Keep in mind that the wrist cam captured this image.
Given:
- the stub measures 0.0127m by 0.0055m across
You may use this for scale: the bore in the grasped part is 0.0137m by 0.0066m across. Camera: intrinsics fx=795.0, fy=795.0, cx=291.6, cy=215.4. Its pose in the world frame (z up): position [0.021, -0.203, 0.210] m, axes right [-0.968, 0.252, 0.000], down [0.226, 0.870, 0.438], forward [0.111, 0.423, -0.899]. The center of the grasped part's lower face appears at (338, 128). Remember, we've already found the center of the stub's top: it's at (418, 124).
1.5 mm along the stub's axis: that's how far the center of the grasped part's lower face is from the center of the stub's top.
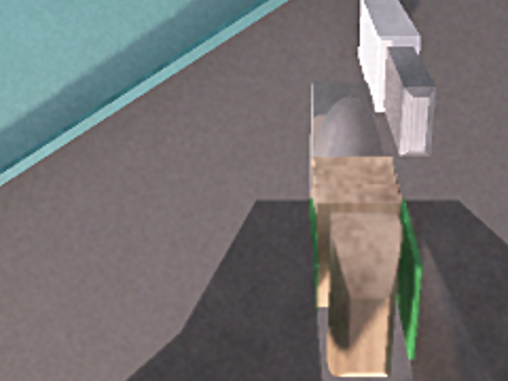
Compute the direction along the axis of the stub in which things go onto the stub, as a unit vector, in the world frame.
[0.00, 0.00, -1.00]
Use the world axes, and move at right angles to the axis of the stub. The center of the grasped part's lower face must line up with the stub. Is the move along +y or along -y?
+y
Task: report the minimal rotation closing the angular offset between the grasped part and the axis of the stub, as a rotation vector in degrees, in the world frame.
[2, -1, 0]
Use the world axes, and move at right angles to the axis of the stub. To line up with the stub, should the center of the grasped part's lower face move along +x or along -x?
-x
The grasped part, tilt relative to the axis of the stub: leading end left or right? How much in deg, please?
1° right
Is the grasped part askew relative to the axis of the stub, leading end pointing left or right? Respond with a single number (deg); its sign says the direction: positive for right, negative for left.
1
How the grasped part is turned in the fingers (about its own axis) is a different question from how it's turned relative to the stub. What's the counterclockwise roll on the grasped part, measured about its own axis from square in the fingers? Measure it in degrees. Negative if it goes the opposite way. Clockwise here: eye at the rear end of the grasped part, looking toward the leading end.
0
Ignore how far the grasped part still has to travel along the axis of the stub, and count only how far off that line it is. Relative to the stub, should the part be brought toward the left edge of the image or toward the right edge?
It should be brought toward the right edge.
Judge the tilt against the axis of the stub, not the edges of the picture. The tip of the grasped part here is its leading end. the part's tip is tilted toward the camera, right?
yes
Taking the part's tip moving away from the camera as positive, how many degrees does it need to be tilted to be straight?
2°
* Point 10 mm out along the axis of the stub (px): (427, 145)
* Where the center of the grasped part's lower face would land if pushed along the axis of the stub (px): (338, 125)
